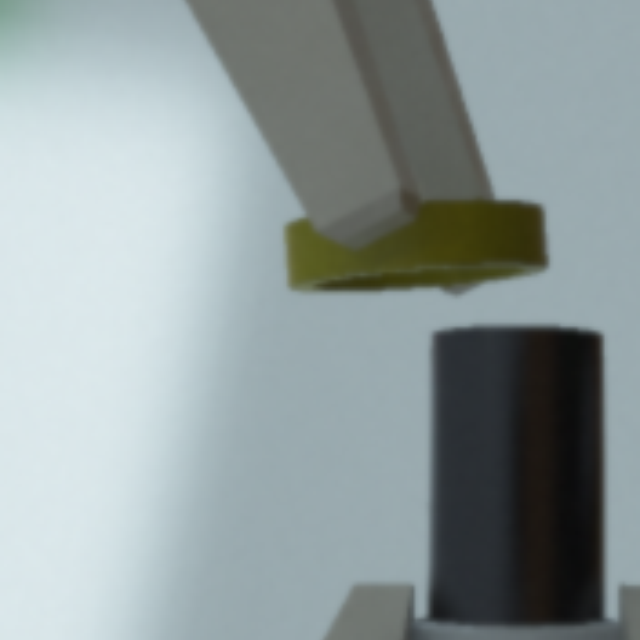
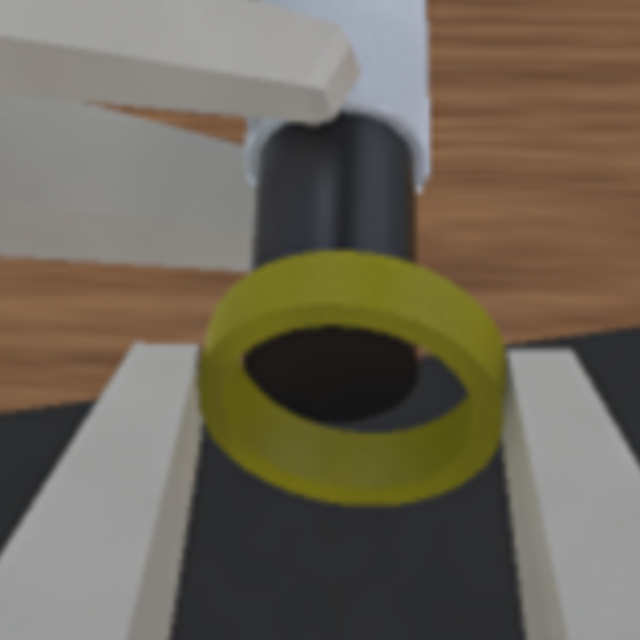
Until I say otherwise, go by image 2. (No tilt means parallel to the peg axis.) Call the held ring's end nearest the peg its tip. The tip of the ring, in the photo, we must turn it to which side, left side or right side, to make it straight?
left
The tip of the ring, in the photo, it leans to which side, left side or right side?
right
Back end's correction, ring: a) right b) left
a
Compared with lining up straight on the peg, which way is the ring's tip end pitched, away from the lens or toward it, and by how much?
Away from the lens, 3°
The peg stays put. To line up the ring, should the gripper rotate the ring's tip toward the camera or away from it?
Rotate the tip 3° toward the camera.
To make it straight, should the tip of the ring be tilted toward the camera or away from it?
The tip should be tilted 3° toward the camera.
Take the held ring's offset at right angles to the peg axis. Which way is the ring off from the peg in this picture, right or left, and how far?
Right, 3.0 mm
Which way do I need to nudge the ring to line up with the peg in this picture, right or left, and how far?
Left, 3.0 mm
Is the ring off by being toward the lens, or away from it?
Toward the lens, 13.9 mm.
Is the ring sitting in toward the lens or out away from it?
in
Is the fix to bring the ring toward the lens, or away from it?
Away from the lens, 13.9 mm.
